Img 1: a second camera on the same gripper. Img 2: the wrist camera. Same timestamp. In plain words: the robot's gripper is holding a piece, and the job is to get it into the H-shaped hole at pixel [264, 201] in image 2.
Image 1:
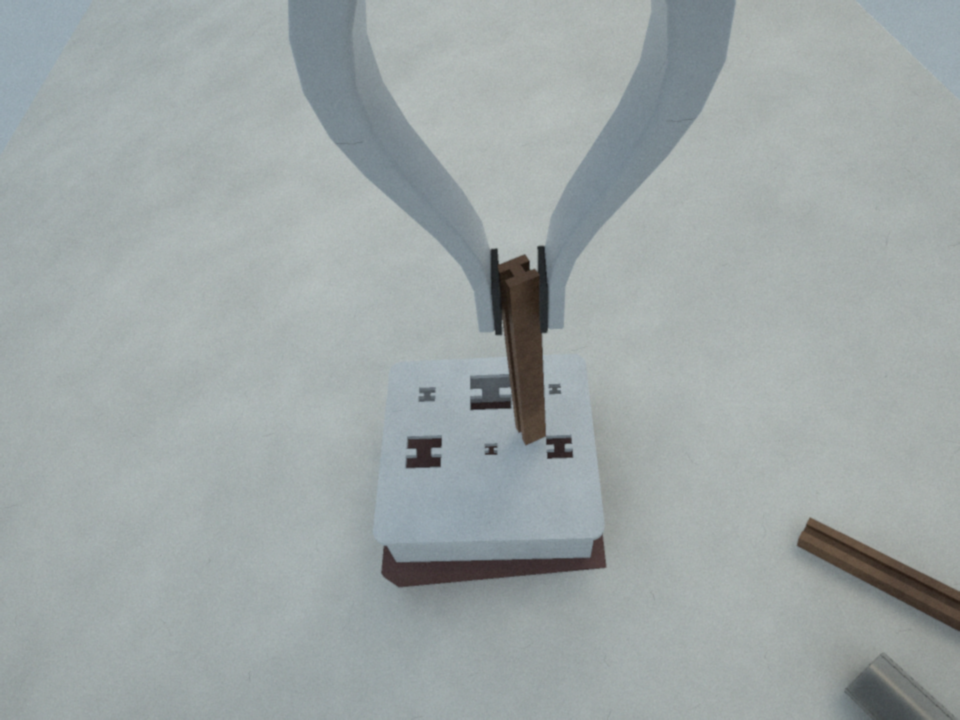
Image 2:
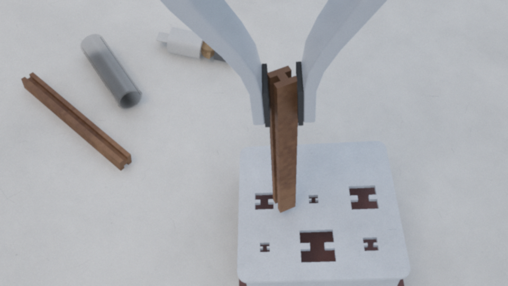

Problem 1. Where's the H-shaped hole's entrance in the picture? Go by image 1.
(559, 446)
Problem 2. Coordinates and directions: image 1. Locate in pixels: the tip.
(530, 431)
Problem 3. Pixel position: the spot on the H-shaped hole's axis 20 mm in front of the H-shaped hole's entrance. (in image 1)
(560, 418)
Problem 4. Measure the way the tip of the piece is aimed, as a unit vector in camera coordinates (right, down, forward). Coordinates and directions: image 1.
[0.10, 0.56, 0.82]
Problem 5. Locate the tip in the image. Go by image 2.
(284, 203)
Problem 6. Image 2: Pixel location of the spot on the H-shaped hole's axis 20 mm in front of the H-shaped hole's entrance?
(261, 180)
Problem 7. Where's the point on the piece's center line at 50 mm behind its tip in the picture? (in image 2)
(283, 141)
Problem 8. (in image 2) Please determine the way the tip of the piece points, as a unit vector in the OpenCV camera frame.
[0.06, 0.60, 0.80]
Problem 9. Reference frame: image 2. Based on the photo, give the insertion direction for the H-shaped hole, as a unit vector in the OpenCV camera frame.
[0.08, 0.58, 0.81]
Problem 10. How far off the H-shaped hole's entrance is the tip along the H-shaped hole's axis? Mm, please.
4.5 mm
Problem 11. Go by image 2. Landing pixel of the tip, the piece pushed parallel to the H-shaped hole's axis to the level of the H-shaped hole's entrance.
(284, 207)
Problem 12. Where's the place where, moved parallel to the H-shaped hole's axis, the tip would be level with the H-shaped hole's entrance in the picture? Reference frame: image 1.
(530, 437)
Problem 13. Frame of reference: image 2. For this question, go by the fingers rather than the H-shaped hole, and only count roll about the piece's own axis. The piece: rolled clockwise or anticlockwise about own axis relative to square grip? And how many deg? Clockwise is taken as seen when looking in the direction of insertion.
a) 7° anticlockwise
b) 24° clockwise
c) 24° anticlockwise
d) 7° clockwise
c
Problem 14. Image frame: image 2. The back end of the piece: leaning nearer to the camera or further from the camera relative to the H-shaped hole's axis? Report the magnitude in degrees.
further, 1°
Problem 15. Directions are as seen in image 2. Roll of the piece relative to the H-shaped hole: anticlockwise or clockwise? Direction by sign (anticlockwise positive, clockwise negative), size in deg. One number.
24
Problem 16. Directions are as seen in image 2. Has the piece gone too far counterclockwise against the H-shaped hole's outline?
Yes
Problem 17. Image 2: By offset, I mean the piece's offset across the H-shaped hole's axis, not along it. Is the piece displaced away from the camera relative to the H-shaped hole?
No
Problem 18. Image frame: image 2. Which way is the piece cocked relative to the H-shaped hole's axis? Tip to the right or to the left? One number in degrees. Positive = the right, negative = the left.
-1
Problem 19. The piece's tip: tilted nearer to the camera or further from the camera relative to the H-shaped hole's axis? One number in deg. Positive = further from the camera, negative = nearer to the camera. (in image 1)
1
